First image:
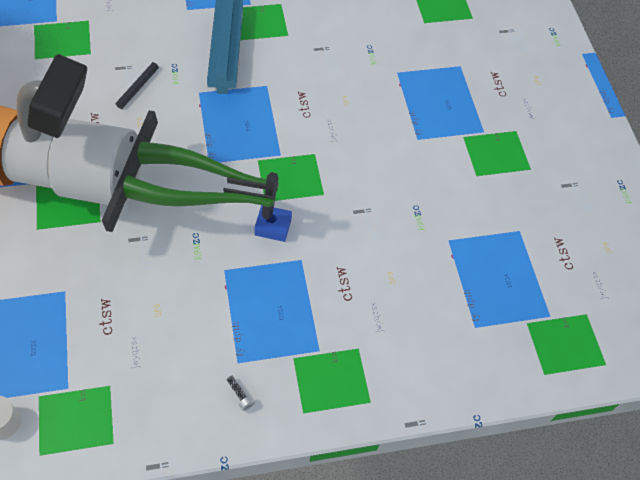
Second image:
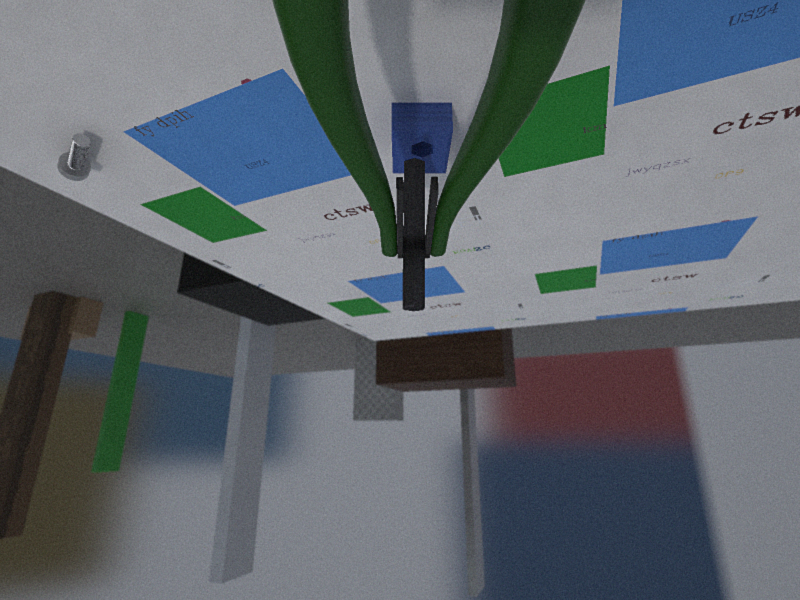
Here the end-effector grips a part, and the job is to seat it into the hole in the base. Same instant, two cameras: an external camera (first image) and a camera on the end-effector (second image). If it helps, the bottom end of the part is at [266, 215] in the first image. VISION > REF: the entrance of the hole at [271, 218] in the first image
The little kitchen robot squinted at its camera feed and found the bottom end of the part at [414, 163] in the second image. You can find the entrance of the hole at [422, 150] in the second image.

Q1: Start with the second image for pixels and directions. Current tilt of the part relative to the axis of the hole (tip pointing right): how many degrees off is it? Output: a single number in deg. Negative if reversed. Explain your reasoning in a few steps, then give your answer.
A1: Tip at [414, 163]
50 mm back along its center line: [413, 290]
If it were straight, that would be at [415, 286]
The difference has a component of 2.2 px left
At about 2.87 px/mm, that's 2.2 / 2.87 = 0.8 mm
Its tail end leans asin(0.8 / 50) = 1° that way, so its tip points right
=> 1

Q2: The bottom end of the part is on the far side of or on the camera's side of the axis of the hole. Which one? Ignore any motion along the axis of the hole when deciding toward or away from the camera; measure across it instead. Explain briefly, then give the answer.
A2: The second image: tip at [414, 163], hole at [422, 150]
The first image: tip at [266, 215], hole at [271, 218]
Let g be the gap along the axis, d the offset away from the second image's camera, and s the offset to the right in the second image
s ≈ -3.2 mm
In the second image it looks 4.5 mm out along the axis: 0.79 g + 0.61 d + 0.01 s = 4.5
In the first image it looks -3.5 mm across the axis (right is positive): 0.98 d + 0.18 s = -3.5
Solving: g = 8.0 mm, d = -3.0 mm
=> Camera's side

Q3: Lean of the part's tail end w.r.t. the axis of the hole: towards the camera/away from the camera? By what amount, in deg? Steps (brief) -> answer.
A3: Tip at [414, 163]
50 mm back along its center line: [413, 290]
If it were straight, that would be at [415, 286]
The difference has a component of 4.0 px away from the camera
At about 0.98 px/mm, that's 4.0 / 0.98 = 4.1 mm
Its tail end leans asin(4.1 / 50) = 5° that way, so its tip points towards the camera
=> Away, 5 degrees
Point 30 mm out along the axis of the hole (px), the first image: [271, 197]
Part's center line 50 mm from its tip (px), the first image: [272, 181]
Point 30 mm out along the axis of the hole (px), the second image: [423, 218]
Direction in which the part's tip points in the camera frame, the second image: [0.01, -0.97, 0.23]
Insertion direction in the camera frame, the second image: [0.00, -0.95, 0.31]
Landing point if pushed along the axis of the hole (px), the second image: [414, 145]
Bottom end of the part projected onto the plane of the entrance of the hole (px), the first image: [266, 220]

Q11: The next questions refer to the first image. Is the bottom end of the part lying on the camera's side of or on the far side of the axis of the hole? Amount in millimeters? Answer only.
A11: Camera's side, 2.6 mm
